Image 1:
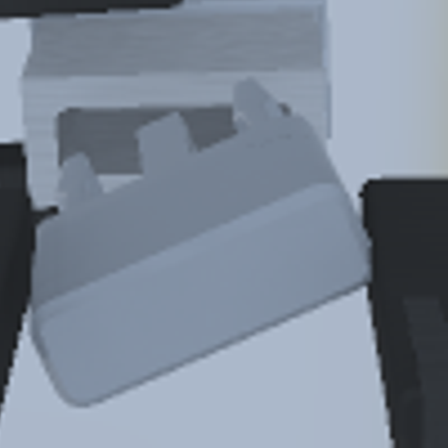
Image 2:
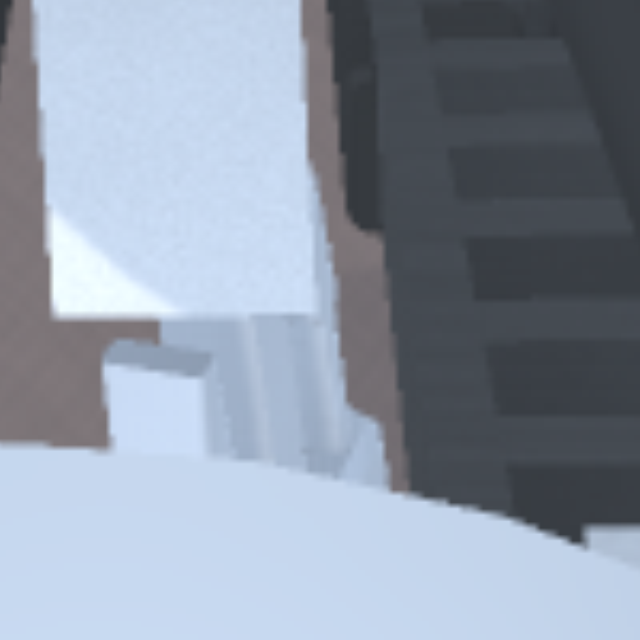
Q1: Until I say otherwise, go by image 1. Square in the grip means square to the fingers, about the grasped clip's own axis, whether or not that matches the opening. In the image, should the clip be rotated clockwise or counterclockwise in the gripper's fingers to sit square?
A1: clockwise
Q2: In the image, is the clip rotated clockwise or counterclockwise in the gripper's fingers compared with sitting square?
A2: counterclockwise
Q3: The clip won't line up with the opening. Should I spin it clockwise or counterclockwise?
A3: Spin it 21° clockwise.
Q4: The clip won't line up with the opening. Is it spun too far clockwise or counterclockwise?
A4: It's spun 21° too far counterclockwise.
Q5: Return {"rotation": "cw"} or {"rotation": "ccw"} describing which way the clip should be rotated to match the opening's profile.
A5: {"rotation": "cw"}
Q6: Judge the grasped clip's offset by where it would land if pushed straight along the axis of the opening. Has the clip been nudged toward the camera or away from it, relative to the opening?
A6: Toward it
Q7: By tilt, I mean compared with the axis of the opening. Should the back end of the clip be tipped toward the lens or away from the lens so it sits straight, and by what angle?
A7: Away from the lens, 5°
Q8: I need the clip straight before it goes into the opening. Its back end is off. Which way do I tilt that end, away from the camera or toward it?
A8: Away from the camera.
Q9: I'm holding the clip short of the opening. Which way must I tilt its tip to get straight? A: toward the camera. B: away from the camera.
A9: A
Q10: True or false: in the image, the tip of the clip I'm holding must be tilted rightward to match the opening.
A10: True
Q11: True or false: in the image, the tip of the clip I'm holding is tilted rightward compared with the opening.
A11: False
